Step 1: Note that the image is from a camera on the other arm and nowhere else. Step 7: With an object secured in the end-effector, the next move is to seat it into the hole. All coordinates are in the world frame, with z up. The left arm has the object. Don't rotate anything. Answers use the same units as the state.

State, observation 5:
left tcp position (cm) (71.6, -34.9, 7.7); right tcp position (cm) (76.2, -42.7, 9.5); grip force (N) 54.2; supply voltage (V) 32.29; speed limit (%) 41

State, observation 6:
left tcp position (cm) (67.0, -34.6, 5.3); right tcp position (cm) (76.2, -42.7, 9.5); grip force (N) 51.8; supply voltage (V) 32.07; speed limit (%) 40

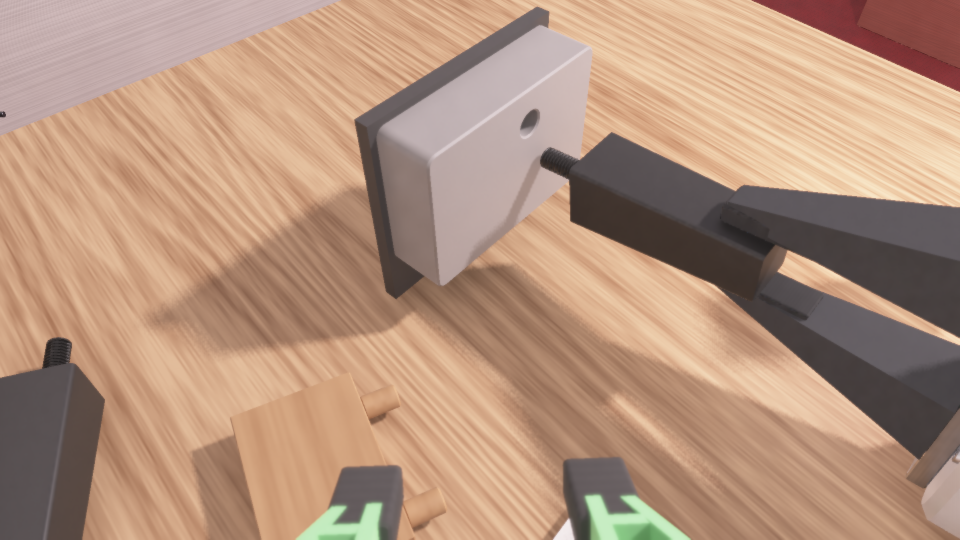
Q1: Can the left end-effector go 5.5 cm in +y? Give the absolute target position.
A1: (67.0, -29.1, 5.3)
